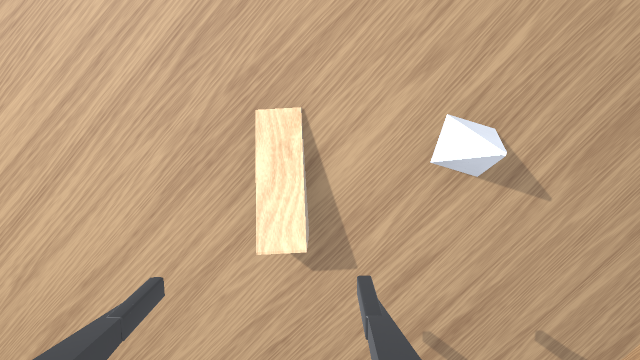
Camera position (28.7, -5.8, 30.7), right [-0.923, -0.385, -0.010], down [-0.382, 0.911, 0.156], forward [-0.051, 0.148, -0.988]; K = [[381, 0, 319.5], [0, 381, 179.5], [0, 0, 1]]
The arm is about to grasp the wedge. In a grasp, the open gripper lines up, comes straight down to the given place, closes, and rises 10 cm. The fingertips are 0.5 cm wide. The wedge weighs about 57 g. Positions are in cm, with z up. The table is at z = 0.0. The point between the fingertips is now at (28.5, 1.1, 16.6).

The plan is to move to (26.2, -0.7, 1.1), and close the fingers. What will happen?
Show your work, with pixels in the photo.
Open fingertips: (279, 192) and (375, 191)
Their height above the table: 1.1 cm
Way in: a finger hits the wedge at (275, 202).
Answer: A finger hits the wedge on the way in.
